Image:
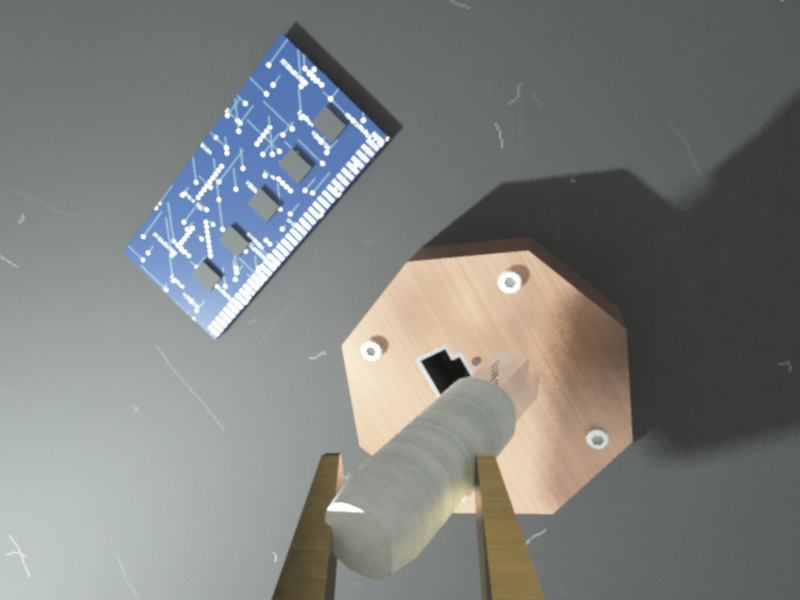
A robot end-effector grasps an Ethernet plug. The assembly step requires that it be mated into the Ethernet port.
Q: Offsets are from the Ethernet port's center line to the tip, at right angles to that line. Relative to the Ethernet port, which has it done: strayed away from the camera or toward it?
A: toward
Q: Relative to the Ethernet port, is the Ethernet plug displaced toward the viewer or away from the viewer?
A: Toward the viewer
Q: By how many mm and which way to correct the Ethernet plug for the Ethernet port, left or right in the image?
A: 15.0 mm left
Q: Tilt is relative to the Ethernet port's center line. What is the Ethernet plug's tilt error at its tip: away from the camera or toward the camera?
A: The tip is off by 7.7° toward the camera.
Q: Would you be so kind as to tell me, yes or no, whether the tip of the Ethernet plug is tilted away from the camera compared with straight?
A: No
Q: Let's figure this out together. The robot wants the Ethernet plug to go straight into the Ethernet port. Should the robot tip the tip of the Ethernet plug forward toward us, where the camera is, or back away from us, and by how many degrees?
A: Back away from us, 7.7 degrees.
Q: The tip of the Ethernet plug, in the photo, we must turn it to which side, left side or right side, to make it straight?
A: left
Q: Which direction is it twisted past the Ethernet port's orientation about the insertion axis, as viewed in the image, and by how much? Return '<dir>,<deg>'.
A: clockwise,30.5
